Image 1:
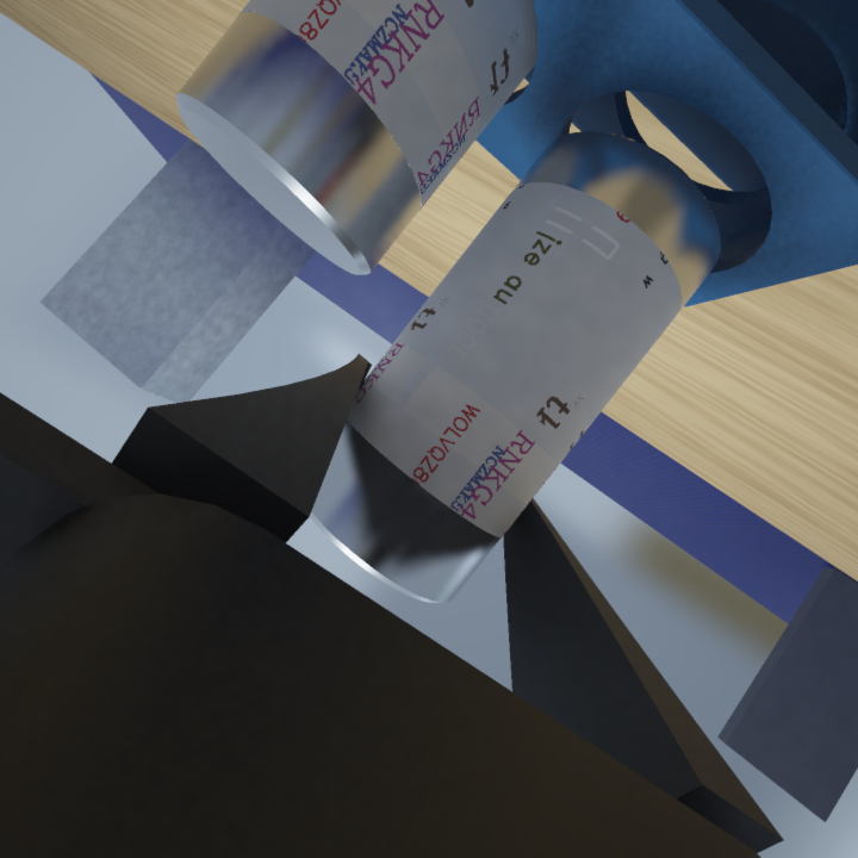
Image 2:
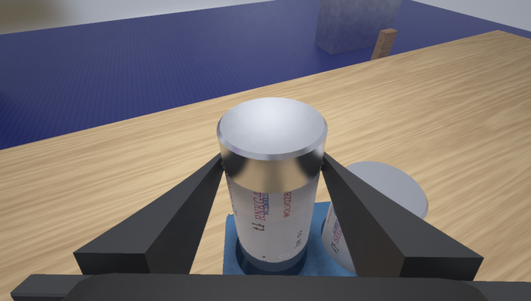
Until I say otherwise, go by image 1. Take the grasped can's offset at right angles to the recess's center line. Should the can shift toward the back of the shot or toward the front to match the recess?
Toward the front
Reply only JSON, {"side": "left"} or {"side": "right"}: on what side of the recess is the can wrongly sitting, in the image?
{"side": "left"}
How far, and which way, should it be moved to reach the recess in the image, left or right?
3 mm right
